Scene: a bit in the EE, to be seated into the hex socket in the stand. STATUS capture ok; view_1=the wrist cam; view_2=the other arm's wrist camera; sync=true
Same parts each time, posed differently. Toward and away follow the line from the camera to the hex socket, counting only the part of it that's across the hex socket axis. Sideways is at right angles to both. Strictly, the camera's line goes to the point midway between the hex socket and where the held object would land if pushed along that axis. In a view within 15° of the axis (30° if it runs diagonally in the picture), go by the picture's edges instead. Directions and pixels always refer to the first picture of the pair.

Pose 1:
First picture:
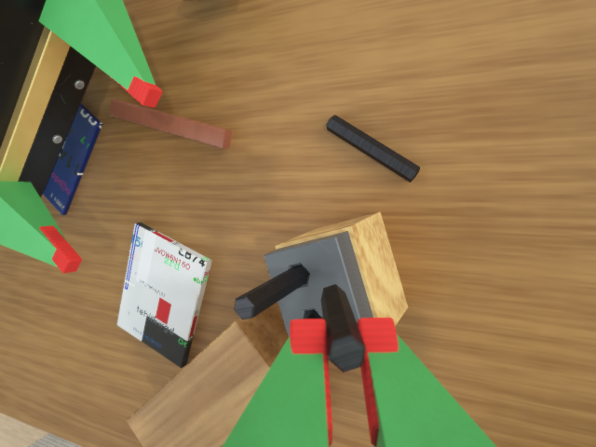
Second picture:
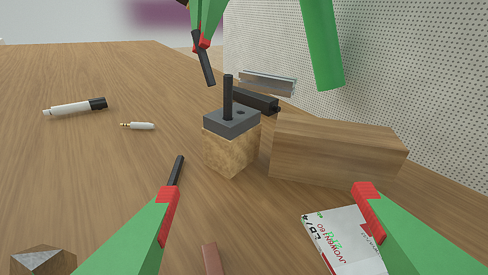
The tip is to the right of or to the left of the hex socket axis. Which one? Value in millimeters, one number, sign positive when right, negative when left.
18
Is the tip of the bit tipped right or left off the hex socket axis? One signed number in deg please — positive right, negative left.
-25
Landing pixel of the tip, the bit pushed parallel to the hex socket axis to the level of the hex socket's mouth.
(356,276)

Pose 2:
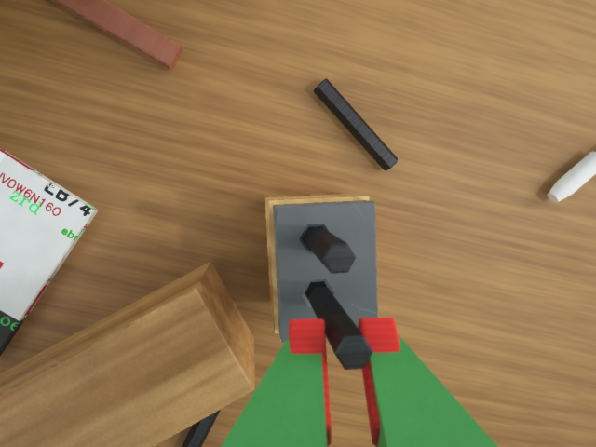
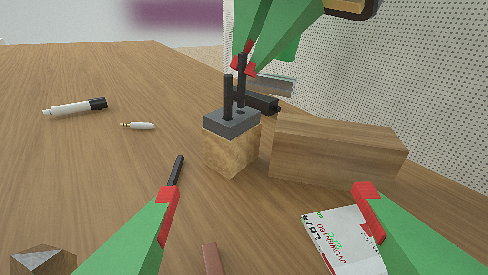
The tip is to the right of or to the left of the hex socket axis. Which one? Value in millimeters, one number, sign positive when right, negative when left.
0
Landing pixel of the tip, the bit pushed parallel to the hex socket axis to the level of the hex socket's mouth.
(318,293)

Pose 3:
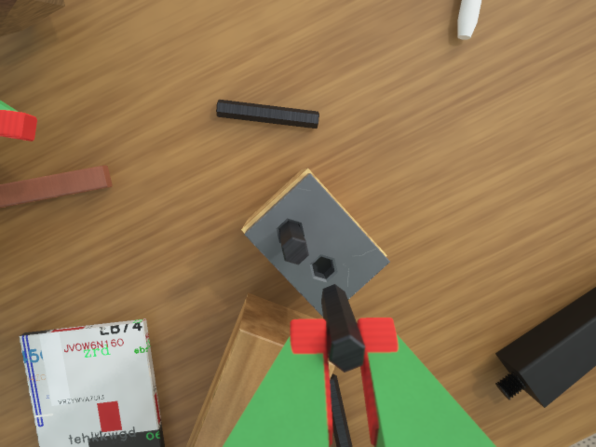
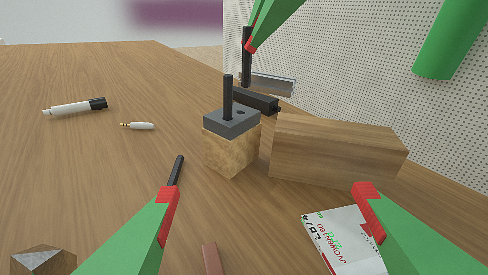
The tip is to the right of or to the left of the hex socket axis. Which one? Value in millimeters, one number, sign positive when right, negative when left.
0
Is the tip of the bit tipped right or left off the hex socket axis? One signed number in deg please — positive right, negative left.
4
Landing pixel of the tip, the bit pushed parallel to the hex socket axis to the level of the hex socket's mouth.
(324,277)

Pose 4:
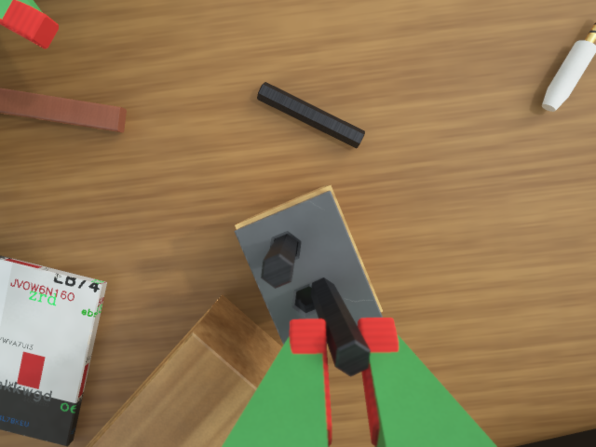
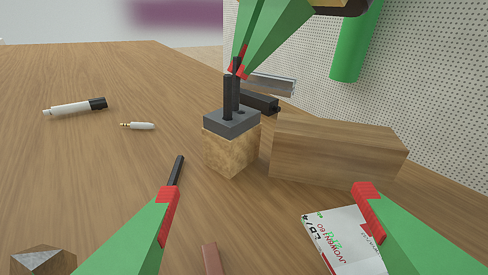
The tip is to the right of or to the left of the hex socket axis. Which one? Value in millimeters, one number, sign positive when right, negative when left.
5
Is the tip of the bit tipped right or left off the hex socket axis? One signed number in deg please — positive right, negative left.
-6
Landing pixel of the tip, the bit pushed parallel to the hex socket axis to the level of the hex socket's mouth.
(322,288)
